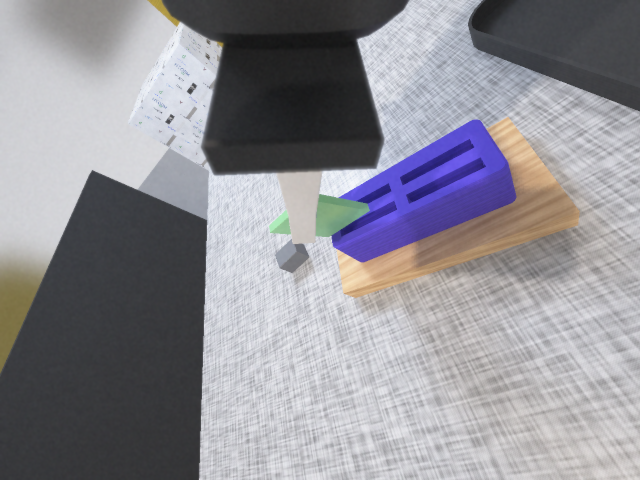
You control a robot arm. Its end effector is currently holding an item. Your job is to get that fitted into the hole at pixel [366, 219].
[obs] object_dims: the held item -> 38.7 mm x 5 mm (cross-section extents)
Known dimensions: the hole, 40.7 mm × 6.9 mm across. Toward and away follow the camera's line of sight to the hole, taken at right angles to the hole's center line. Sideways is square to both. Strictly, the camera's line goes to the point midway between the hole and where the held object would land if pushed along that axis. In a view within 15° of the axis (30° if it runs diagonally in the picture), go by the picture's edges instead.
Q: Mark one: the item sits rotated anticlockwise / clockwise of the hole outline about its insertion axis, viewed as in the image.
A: clockwise

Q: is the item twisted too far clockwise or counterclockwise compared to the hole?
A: clockwise

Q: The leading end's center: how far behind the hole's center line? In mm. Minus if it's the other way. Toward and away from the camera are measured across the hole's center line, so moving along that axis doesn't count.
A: 7.6

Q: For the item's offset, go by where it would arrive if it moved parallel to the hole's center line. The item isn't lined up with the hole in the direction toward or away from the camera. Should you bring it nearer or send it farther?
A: Nearer

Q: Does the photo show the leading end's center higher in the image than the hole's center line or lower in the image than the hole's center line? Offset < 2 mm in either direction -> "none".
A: Lower
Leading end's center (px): (346, 221)
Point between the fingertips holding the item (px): (302, 220)
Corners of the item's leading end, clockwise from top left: (327, 230), (367, 203), (370, 210), (328, 237)
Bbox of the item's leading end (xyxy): [327, 203, 370, 237]
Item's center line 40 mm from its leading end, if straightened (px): (306, 193)
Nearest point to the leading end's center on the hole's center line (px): (362, 216)
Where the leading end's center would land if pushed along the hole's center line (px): (351, 224)
